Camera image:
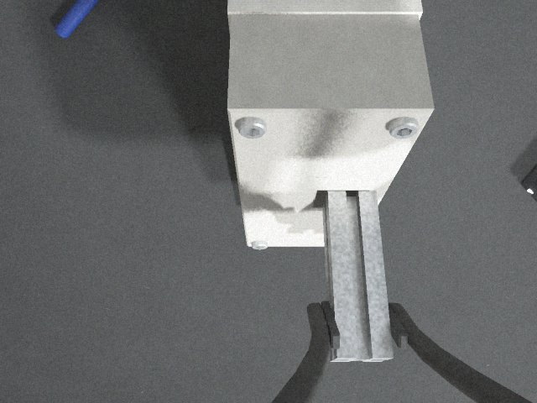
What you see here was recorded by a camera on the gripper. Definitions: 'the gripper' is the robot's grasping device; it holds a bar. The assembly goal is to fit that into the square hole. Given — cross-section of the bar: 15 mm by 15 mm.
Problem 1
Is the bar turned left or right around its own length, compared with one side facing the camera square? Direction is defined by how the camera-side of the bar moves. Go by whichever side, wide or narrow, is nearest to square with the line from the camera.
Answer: Right
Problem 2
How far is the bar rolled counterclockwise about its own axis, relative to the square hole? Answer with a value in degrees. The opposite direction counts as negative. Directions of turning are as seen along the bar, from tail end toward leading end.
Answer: 0
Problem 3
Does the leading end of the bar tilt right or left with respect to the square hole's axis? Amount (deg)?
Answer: 0°
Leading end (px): (348, 200)
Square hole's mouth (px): (338, 201)
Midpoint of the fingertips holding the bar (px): (353, 307)
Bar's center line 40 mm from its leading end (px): (357, 327)
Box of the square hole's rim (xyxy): [312, 191, 366, 209]
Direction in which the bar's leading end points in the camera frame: [0.00, -0.92, 0.39]
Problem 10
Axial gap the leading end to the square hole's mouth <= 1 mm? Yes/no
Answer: Yes
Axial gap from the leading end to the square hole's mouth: 0 mm
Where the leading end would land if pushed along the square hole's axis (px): (348, 200)
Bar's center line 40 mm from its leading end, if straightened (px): (357, 327)
